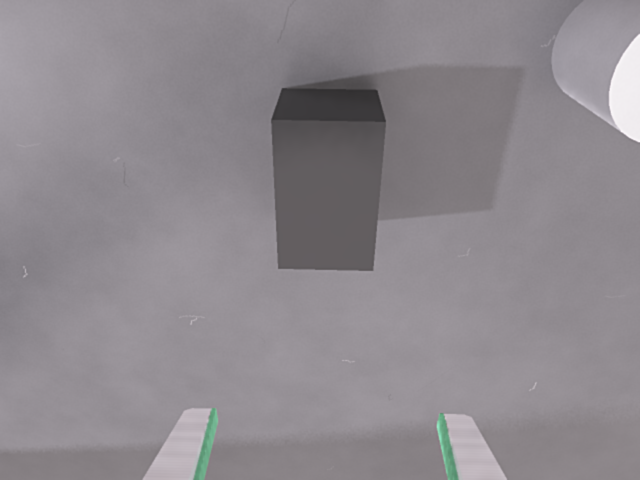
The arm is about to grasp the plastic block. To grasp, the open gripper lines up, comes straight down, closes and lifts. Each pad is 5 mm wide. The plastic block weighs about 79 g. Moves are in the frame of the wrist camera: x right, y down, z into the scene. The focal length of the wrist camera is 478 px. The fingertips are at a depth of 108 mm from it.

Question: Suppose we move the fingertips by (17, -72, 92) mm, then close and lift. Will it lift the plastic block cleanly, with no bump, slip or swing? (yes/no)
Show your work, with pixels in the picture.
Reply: Open fingertips: (303, 163) and (423, 165)
Their height above the table: 5 mm
Way in: a finger hits the plastic block at (298, 205).
Answer: no

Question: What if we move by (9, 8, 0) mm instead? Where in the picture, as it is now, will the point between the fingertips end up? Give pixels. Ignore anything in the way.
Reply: (365, 451)

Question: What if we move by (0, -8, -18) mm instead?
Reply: (328, 411)

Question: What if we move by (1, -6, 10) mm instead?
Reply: (329, 377)

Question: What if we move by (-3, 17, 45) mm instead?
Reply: (316, 416)
